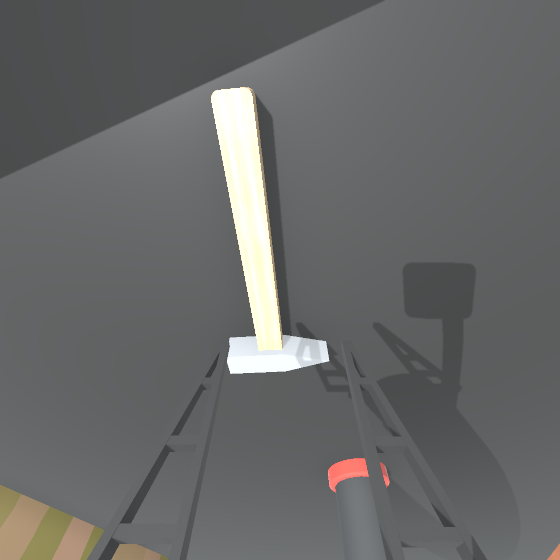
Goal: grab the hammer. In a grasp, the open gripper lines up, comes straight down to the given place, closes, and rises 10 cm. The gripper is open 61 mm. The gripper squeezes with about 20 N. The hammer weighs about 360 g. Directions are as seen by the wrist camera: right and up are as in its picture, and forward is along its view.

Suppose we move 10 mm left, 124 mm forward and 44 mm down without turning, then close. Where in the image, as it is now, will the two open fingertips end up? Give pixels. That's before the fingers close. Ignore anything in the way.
[241, 359] and [303, 359]

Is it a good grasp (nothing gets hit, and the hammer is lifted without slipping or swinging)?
No

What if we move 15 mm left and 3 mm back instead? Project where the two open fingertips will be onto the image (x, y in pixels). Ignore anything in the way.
[199, 344] and [313, 344]

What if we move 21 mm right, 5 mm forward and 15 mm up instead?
[267, 315] and [376, 315]

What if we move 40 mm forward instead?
[240, 330] and [328, 329]

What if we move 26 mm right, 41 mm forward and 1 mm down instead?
[278, 331] and [366, 331]

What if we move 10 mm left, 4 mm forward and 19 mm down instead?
[212, 376] and [321, 376]

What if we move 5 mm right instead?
[238, 343] and [350, 343]
